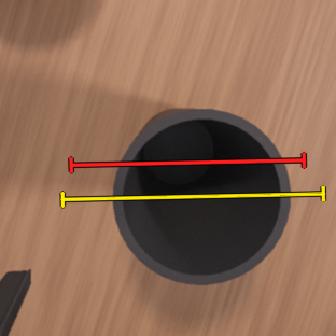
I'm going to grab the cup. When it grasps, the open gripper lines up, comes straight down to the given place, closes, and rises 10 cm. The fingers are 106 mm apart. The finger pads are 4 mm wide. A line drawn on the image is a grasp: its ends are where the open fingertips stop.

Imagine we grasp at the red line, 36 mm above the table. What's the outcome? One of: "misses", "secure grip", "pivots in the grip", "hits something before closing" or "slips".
secure grip
